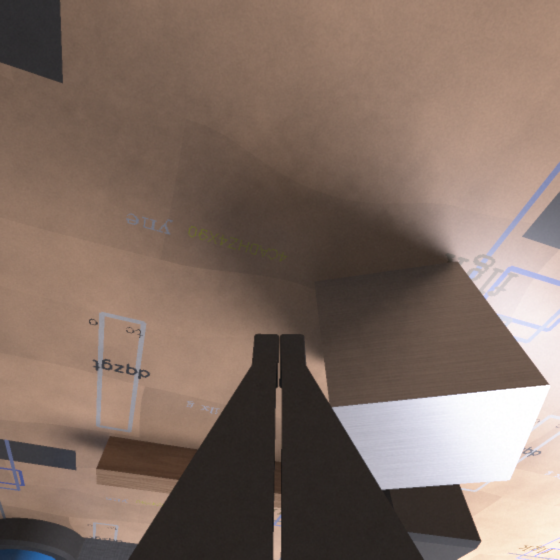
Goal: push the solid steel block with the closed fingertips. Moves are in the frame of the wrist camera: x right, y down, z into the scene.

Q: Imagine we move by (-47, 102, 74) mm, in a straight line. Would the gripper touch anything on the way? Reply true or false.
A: false

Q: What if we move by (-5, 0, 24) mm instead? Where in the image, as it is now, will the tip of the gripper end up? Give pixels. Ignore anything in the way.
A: (266, 330)

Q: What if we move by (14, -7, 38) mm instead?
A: (313, 310)
